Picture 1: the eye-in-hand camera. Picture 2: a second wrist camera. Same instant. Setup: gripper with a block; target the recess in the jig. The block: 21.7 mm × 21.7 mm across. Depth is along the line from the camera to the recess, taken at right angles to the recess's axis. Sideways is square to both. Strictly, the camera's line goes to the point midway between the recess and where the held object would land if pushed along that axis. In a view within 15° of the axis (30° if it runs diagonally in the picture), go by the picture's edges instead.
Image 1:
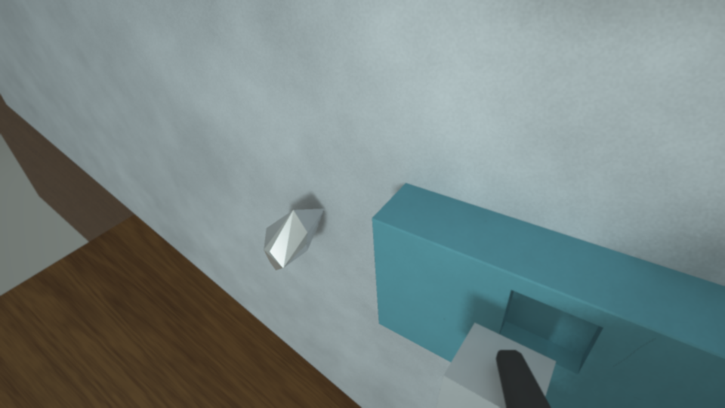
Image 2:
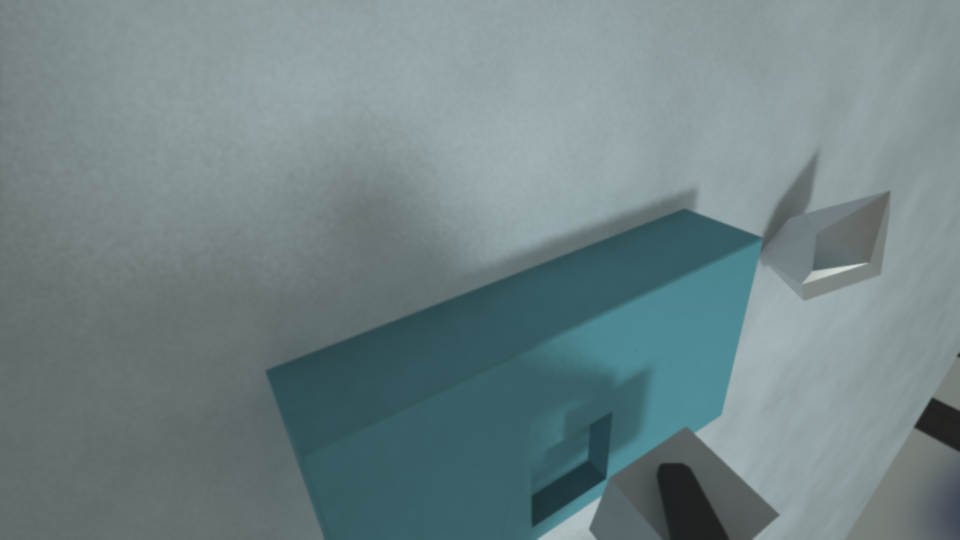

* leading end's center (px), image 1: [504, 367]
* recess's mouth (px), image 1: [544, 332]
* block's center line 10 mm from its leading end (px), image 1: [492, 393]
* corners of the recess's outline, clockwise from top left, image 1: [511, 289], [603, 327], [577, 374], [498, 336]
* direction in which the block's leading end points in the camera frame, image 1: [0.57, -0.38, 0.73]
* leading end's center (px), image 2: [636, 478]
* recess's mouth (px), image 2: [572, 469]
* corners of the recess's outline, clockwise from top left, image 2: [530, 459], [612, 411], [606, 478], [531, 528]
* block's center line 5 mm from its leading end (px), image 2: [654, 498]
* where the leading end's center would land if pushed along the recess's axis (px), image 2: [594, 439]
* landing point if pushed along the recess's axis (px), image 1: [518, 333]
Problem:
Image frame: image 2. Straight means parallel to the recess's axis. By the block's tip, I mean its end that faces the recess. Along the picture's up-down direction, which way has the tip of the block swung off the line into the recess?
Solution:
Upward
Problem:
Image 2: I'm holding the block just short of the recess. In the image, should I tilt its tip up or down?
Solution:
Down
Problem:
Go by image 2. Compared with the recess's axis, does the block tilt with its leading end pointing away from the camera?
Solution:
no
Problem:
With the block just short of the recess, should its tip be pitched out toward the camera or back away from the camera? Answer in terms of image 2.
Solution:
Back away from the camera
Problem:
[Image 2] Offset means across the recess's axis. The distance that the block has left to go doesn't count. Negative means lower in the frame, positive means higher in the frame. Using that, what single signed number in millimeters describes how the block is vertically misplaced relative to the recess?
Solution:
+8 mm
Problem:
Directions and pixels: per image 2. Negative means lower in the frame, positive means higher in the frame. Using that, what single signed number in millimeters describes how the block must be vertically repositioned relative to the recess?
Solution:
-8 mm
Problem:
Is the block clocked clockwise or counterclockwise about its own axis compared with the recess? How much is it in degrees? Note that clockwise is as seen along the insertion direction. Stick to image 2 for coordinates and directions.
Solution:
0 deg
